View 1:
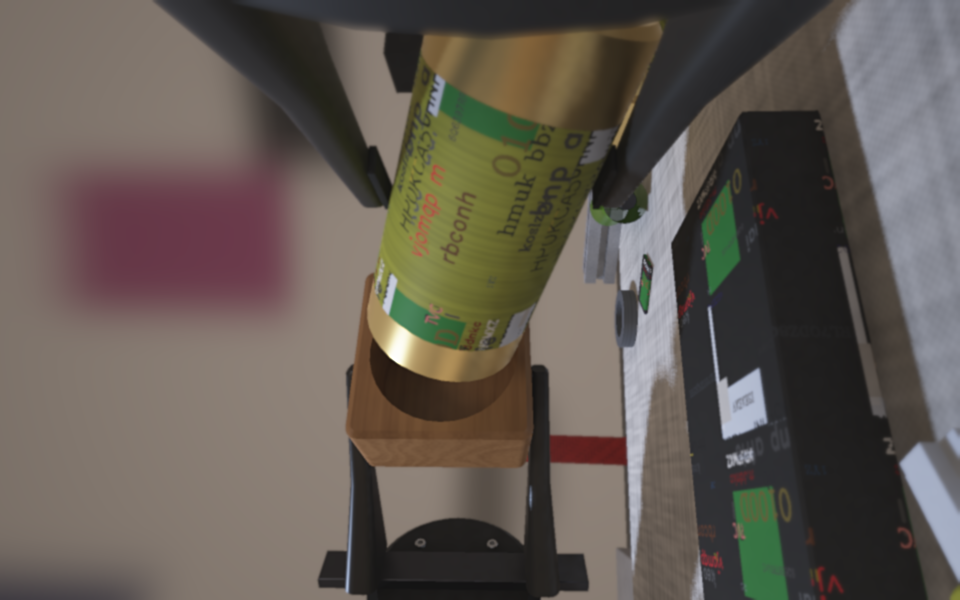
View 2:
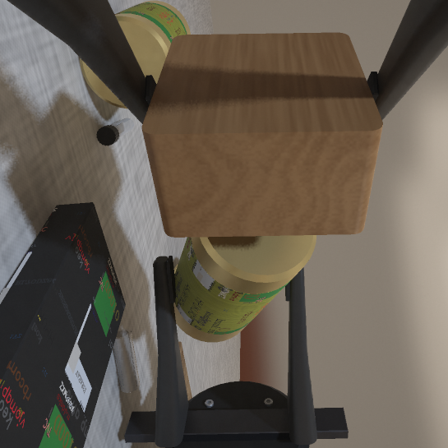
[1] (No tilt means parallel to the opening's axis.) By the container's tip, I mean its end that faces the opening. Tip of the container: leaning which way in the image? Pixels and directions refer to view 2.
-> Right

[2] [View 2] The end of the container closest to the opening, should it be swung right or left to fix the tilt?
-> It should be swung left.

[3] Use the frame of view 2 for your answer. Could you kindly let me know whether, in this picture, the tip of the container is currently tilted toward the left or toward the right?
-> The tip is tilted toward the right.

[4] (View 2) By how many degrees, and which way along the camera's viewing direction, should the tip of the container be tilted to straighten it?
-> 19° away from the camera

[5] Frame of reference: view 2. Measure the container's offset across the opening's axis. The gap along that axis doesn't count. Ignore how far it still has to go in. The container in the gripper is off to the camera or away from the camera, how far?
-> To the camera, 1.1 mm.

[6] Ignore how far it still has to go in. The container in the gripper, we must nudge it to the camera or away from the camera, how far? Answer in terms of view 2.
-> Away from the camera, 1.1 mm.

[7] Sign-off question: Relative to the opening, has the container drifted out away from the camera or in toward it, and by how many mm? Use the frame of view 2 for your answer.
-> In toward the camera, 1.1 mm

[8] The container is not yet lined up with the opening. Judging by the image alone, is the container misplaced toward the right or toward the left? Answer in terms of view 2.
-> Toward the left

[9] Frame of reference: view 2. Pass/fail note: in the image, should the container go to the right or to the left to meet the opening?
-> To the right
